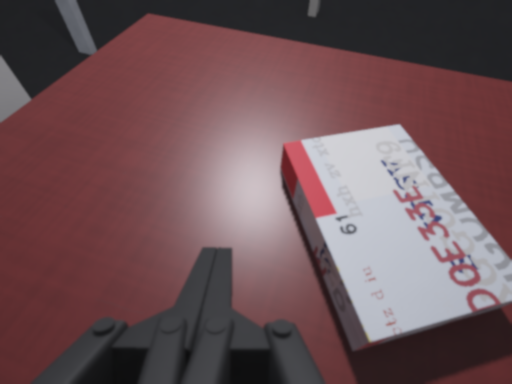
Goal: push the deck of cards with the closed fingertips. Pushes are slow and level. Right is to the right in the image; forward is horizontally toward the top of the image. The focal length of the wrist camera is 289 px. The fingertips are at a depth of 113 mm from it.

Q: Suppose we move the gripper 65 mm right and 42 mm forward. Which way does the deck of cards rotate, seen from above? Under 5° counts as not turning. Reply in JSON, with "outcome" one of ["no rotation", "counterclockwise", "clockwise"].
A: {"outcome": "clockwise"}
